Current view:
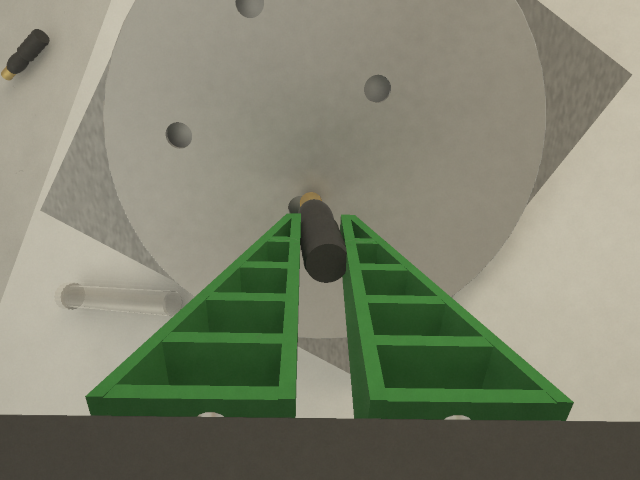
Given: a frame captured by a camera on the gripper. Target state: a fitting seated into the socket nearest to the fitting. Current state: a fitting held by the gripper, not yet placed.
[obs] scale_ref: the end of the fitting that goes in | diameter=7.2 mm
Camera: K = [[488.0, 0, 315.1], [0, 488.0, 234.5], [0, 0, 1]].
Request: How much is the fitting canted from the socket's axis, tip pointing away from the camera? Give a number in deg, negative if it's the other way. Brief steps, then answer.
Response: Tip at (310, 202)
30 mm back along its center line: (320, 238)
If it were straight, that would be at (311, 234)
The difference has a component of 4.2 px farther from the camera
At about 3.53 px/mm, that's 4.2 / 3.53 = 1.2 mm
Its rear end leans asin(1.2 / 30) = 2° that way, so its tip points closer to the camera
Answer: -2
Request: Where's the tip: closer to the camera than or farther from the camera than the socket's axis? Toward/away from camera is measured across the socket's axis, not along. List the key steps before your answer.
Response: Tip at (310, 202), socket at (300, 207)
Gap along the axis ≈ 2.9 mm
Pushed straight in, it lands at (310, 199)
Its miss has a component of 8.0 px closer to the camera
Scale that way ≈ 2.92 px/mm
Offset = 8.0 / 2.92 = 2.7 mm
Answer: Closer
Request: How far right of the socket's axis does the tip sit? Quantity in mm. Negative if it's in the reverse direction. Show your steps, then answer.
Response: Tip at (310, 202), socket at (300, 207)
Gap along the axis ≈ 2.9 mm
Pushed straight in, it lands at (310, 199)
Its miss has a component of 10.1 px right
Scale that way ≈ 3.04 px/mm
Offset = 10.1 / 3.04 = 3.3 mm
Answer: 3.3
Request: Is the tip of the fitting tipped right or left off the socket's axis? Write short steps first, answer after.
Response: Tip at (310, 202)
30 mm back along its center line: (320, 238)
If it were straight, that would be at (311, 234)
The difference has a component of 9.1 px right
At about 3.77 px/mm, that's 9.1 / 3.77 = 2.4 mm
Its rear end leans asin(2.4 / 30) = 5° that way, so its tip points left
Answer: Left
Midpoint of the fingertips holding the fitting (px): (320, 227)
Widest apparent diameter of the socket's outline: 25 px
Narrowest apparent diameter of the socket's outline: 24 px
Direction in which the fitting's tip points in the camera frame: [-0.10, -0.38, 0.92]
